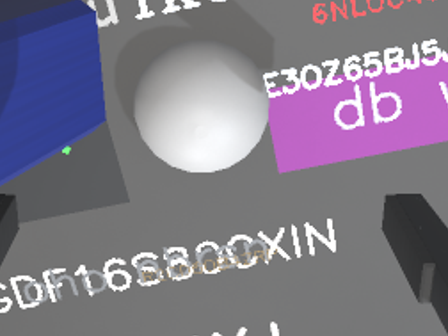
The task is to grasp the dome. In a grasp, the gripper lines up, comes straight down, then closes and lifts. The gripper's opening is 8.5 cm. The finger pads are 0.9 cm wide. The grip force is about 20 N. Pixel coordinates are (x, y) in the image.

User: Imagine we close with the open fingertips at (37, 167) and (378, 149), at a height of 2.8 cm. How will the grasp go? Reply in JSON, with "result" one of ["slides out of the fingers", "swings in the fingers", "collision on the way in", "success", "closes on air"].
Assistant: {"result": "closes on air"}
